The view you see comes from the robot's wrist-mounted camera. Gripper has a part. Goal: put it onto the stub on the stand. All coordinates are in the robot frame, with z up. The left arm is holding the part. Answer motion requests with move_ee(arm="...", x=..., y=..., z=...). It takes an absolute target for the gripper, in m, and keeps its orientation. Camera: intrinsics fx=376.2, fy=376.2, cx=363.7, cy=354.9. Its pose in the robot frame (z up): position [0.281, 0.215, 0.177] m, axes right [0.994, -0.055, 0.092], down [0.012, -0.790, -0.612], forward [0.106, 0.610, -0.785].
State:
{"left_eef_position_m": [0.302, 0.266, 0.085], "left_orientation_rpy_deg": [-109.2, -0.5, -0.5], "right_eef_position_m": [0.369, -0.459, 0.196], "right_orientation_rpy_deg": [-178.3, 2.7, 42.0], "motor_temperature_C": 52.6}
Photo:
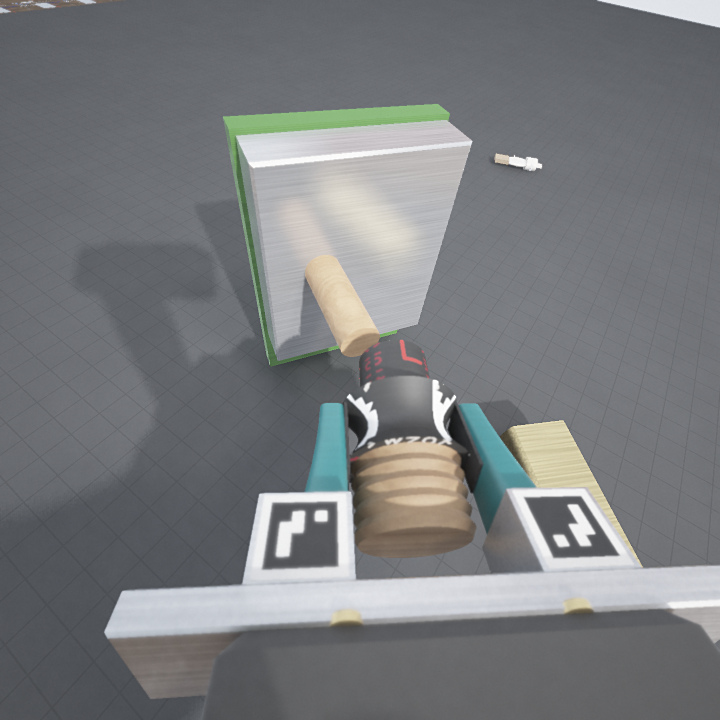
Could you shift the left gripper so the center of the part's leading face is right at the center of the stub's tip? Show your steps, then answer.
Now at [0.302, 0.266, 0.085]
Move by [-0.009, 0.011, -0.004]
x: 0.302 - 0.009 = 0.293
y: 0.266 + 0.011 = 0.277
z: 0.085 - 0.004 = 0.081
=> move_ee(arm="left", x=0.293, y=0.277, z=0.081)
